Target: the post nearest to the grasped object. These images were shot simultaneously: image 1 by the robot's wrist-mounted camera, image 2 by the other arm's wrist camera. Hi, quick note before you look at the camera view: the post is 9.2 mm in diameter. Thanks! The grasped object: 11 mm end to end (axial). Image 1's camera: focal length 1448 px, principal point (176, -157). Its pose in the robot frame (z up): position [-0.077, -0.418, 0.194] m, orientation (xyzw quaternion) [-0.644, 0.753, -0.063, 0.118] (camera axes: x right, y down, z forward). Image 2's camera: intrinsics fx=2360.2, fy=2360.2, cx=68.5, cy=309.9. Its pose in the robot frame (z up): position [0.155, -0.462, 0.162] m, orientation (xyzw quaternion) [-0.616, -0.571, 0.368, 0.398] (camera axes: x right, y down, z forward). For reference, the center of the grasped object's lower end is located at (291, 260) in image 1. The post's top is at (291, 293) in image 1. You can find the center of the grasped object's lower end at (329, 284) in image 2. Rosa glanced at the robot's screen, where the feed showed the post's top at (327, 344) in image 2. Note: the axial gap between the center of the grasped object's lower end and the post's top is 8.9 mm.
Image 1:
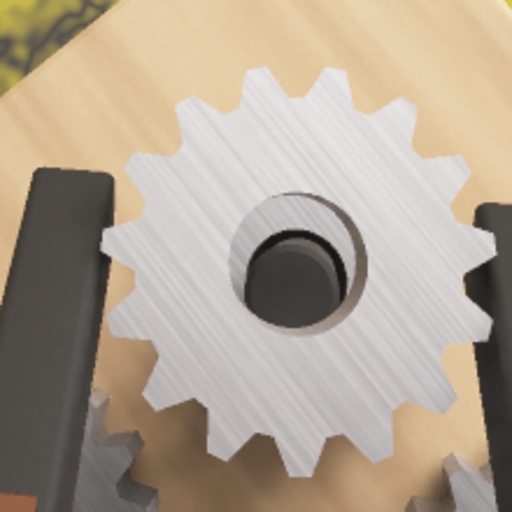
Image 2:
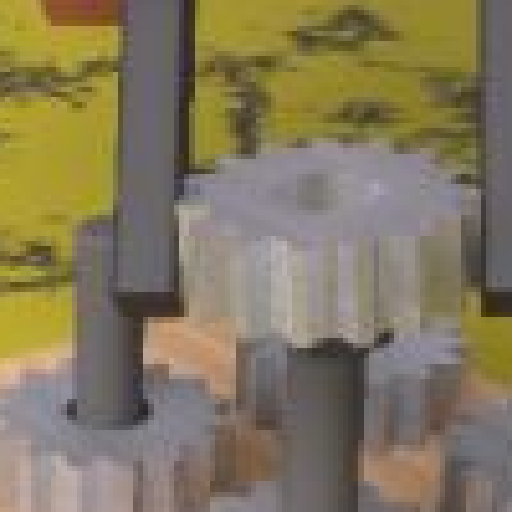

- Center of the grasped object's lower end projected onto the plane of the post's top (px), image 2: (326, 356)
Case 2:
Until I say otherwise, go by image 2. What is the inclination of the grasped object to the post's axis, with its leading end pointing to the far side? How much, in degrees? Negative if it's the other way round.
+1
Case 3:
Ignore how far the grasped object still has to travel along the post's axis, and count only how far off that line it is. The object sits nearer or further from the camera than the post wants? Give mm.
Nearer, 3 mm.
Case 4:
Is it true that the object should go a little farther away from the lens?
Yes
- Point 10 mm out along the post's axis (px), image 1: (289, 299)
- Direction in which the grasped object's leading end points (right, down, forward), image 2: [0.07, 0.91, 0.42]
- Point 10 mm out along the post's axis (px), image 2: (331, 262)
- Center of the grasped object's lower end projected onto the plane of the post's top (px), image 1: (293, 258)
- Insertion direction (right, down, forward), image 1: [0.10, 0.25, 0.96]
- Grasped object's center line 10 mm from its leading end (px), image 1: (297, 263)
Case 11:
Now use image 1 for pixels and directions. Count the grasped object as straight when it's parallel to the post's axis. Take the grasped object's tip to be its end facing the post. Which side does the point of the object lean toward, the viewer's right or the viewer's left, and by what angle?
The viewer's left, 4°
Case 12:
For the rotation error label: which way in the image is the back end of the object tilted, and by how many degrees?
Right, 4°
